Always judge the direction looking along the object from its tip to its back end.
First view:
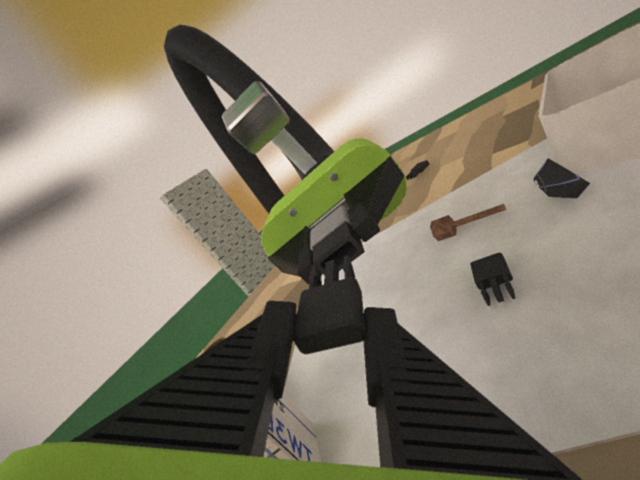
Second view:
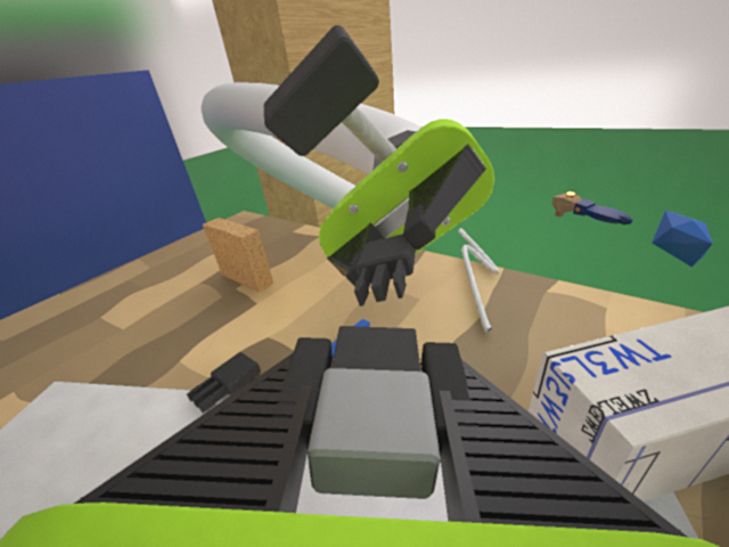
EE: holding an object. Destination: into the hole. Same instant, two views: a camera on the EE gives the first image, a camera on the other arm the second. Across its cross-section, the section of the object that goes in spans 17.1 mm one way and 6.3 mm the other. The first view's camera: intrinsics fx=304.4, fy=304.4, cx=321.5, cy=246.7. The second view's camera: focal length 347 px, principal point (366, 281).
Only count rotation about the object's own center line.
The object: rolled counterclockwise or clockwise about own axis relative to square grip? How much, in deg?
Clockwise, 23.3°
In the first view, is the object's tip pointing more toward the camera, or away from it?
Away
